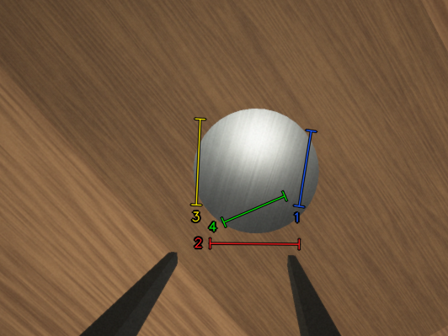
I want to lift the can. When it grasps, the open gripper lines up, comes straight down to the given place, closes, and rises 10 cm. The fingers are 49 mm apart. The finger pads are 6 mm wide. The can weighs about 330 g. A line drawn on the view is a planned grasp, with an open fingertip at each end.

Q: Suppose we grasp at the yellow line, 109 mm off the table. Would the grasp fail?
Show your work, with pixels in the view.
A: Open fingertips: [196, 204] and [200, 119]
Way in: clear.
The fingers overlap it by 13 mm from their tips.
They meet a corner or a slope.
That's too steep for friction to hold.
Answer: Yes
